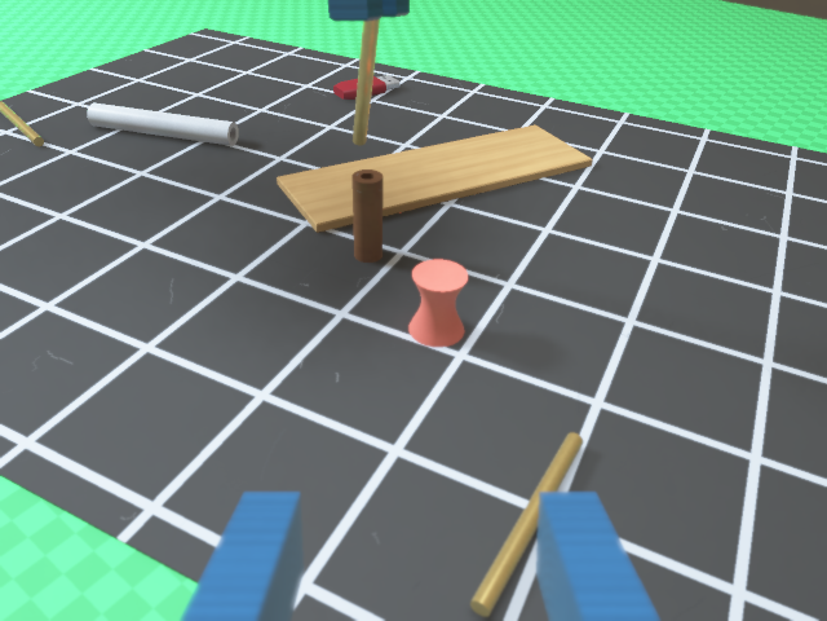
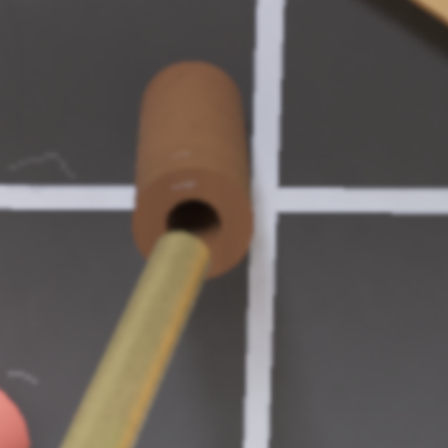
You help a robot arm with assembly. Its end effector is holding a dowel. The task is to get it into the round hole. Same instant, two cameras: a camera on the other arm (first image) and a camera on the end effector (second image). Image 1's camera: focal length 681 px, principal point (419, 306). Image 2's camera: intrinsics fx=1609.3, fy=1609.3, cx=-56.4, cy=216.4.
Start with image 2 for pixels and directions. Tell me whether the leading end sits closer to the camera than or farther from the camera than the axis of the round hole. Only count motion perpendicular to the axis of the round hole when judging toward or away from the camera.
Closer

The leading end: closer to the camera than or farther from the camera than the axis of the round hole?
Closer

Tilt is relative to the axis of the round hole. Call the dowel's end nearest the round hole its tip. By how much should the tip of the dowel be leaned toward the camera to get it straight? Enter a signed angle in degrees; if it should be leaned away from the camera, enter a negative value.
-15°

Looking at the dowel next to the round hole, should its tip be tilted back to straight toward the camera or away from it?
Its tip should be tilted back away from the camera.

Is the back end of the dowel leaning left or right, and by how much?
Left, 15°
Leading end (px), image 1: (359, 140)
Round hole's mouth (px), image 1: (367, 176)
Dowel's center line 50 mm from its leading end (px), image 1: (370, 27)
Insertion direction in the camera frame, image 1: [-0.04, 0.79, 0.61]
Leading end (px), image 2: (182, 255)
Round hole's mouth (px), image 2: (193, 224)
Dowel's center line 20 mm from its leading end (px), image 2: (117, 401)
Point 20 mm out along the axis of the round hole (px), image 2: (194, 308)
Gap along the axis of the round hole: 14.7 mm
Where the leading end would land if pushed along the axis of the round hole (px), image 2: (182, 197)
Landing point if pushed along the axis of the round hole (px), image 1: (359, 175)
